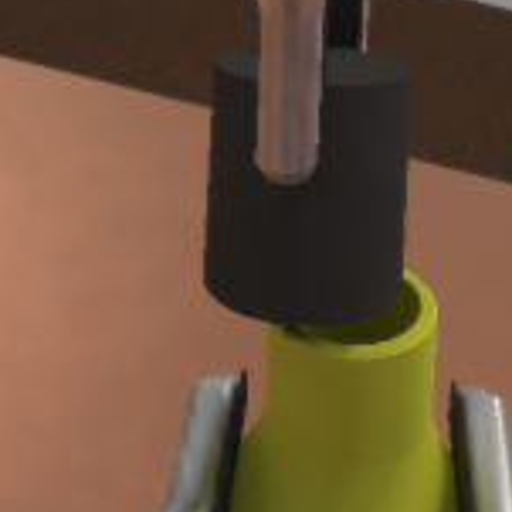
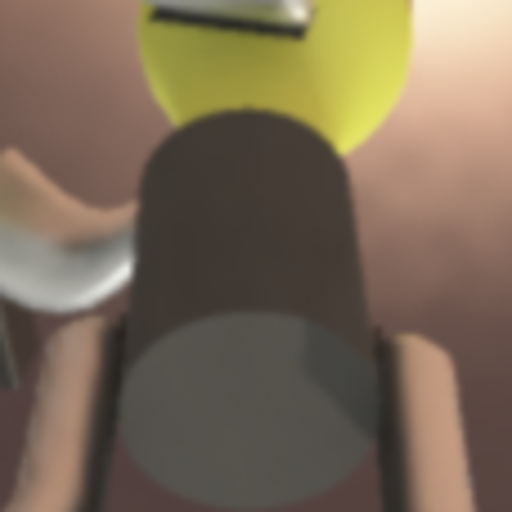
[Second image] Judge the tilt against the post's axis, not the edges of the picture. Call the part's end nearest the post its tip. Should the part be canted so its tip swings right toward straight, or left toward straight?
Right

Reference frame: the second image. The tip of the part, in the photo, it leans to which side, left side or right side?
left

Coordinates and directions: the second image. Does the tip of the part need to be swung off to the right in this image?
Yes.

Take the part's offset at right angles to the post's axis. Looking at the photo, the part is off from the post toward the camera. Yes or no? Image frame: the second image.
Yes

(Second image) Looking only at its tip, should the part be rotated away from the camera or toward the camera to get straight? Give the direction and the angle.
Toward the camera, 2°

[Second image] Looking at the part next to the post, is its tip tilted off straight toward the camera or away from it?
Its tip is tilted off away from the camera.

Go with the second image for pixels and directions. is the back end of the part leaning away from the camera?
no
